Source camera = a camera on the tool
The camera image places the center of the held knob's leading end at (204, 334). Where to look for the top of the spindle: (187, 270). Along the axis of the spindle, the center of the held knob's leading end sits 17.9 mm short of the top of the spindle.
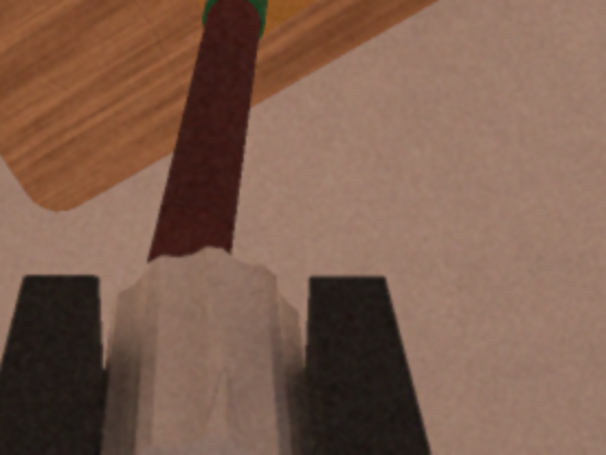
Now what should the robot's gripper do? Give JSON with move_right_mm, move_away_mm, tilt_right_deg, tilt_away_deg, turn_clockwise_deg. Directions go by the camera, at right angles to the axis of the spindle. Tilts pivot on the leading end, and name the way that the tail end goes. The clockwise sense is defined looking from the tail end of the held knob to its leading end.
{"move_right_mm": -2.5, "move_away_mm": 7.5, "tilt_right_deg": -7, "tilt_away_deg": -2, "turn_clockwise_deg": 0}
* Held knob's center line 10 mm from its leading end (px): (204, 436)
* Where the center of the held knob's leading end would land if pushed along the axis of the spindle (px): (223, 207)
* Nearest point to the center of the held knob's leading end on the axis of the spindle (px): (162, 407)
